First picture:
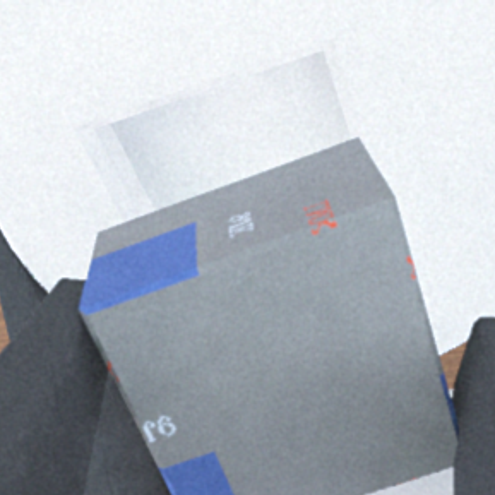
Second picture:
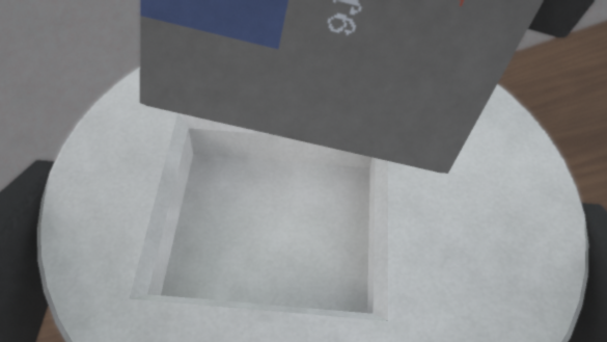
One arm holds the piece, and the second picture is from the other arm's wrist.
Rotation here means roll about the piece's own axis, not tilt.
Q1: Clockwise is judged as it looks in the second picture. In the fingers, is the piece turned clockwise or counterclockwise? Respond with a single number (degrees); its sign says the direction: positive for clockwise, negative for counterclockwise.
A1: -23
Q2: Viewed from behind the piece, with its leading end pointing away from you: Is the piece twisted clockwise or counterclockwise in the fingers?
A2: Counterclockwise
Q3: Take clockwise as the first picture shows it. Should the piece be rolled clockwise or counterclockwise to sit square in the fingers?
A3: Clockwise
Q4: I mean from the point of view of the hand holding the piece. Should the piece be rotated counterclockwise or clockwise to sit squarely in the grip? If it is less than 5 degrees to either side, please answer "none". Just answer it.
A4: Clockwise
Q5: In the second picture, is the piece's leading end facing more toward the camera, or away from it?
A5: Away
